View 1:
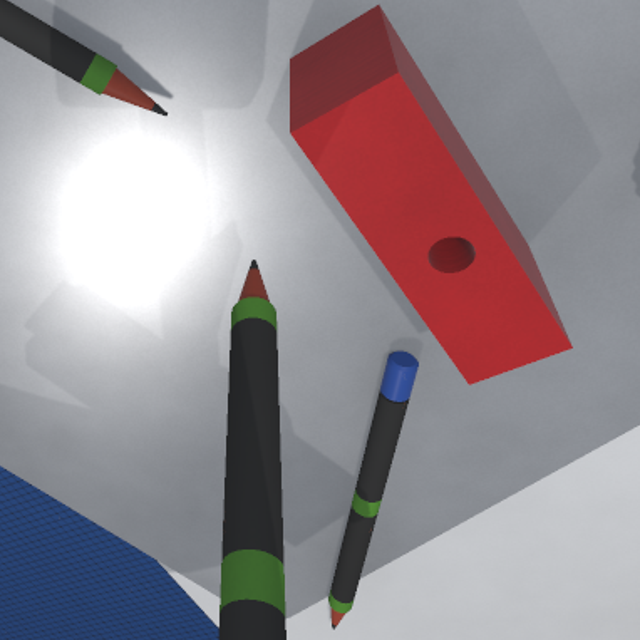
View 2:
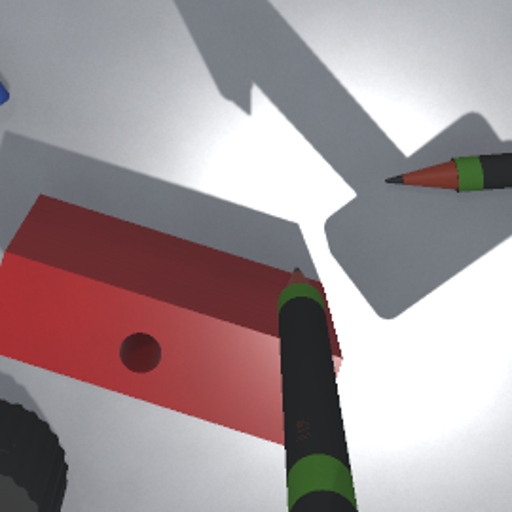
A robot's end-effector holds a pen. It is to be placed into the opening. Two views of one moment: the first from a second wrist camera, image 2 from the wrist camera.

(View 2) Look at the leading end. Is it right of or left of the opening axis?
right
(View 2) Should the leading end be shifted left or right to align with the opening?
left
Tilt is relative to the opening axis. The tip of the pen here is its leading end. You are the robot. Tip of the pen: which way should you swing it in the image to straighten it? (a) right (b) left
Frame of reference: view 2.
b
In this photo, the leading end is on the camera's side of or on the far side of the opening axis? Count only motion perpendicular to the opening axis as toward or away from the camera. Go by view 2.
camera's side
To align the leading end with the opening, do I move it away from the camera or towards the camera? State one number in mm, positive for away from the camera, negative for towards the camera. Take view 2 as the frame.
25.5
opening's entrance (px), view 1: (451, 255)
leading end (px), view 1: (254, 261)
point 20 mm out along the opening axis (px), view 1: (467, 310)
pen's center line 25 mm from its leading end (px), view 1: (253, 335)
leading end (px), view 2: (296, 268)
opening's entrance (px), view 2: (140, 353)
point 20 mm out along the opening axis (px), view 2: (132, 398)
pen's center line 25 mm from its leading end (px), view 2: (302, 319)
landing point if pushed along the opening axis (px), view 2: (293, 252)
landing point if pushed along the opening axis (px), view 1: (255, 237)
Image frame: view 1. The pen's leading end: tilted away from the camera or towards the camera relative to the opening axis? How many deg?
2 degrees towards
